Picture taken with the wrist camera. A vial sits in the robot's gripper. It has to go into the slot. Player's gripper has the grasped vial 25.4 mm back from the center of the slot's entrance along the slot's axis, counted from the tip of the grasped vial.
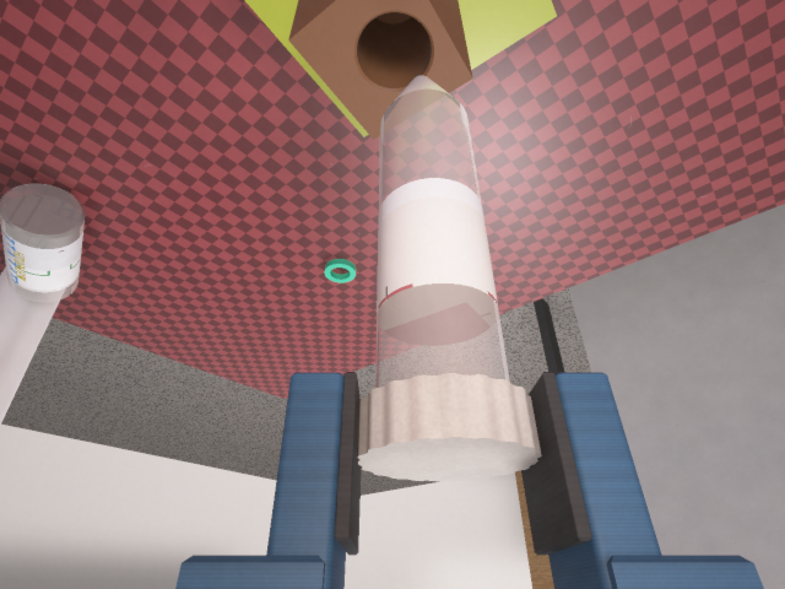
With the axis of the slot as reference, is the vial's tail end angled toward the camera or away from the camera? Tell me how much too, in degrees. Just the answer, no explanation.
1 degree away
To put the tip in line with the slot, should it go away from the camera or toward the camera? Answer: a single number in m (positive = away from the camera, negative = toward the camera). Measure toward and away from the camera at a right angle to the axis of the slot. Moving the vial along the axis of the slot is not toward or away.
0.002
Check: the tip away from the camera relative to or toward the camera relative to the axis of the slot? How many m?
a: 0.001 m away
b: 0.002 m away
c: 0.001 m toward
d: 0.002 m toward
d
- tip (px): (421, 85)
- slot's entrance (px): (394, 54)
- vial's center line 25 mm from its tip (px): (424, 131)
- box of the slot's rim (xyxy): [356, 13, 431, 89]
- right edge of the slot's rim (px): (431, 51)
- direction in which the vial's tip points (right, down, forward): [0.00, -0.84, 0.55]
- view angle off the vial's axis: 31 degrees
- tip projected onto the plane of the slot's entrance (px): (418, 46)
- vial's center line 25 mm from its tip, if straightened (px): (424, 130)
